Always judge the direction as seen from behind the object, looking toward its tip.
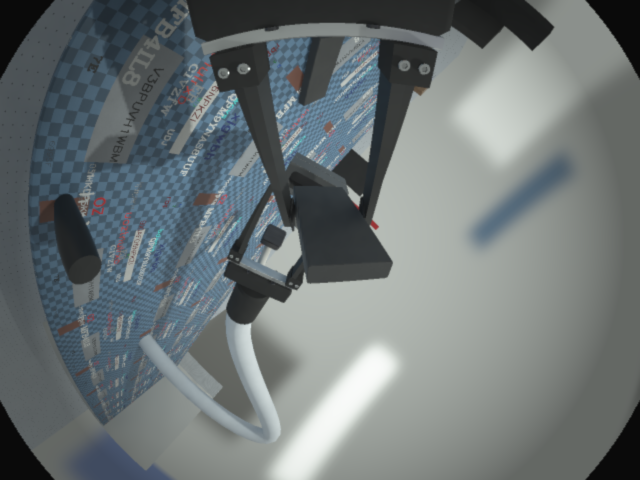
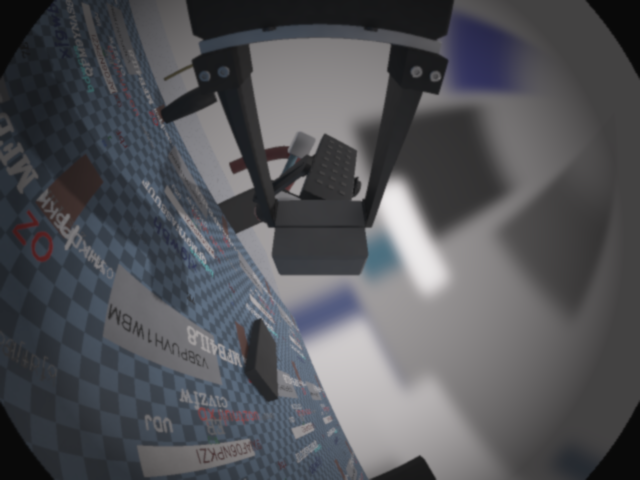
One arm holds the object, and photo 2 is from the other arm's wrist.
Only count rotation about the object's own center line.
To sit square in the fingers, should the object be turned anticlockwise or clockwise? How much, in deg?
Anticlockwise, 7°
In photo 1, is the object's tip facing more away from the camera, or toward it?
Away
